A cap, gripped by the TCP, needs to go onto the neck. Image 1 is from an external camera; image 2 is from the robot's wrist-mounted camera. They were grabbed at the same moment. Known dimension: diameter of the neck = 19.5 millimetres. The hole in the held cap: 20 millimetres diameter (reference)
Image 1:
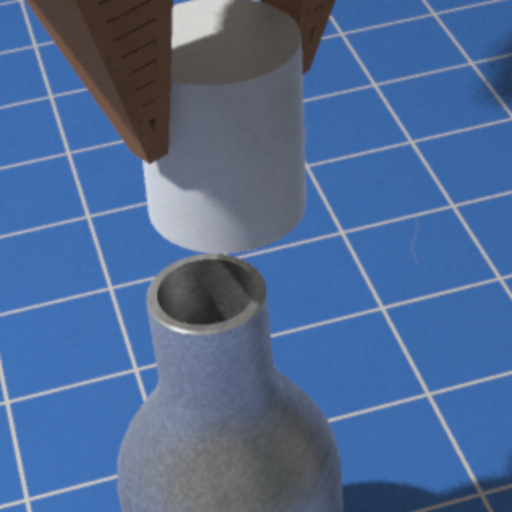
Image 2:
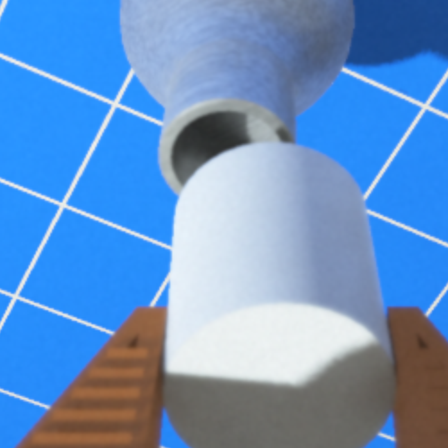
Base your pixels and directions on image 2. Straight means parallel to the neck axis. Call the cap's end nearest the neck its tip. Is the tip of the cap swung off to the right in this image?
No.

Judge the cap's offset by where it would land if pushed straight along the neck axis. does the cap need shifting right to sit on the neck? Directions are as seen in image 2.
no
